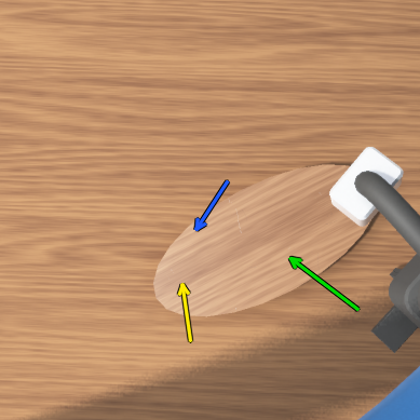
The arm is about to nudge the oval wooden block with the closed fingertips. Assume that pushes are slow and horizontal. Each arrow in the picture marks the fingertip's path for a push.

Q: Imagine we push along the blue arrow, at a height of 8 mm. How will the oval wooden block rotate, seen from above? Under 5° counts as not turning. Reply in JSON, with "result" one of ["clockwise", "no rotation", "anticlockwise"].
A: {"result": "anticlockwise"}
